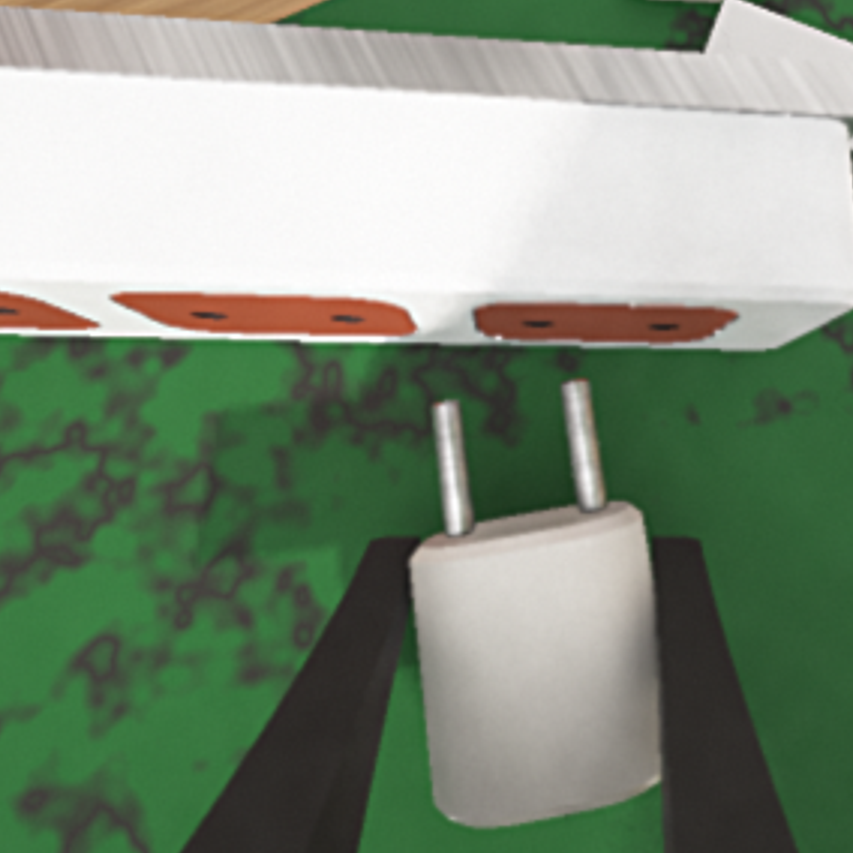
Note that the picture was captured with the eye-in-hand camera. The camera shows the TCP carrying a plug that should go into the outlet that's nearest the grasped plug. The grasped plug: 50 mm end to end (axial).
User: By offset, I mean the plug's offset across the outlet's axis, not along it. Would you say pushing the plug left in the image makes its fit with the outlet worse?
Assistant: Yes
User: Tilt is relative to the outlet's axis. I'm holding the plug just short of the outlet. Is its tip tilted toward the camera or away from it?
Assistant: Toward the camera.
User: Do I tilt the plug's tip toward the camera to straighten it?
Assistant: No.
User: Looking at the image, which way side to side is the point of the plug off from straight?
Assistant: Left
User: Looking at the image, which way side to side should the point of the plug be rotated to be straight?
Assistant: Right
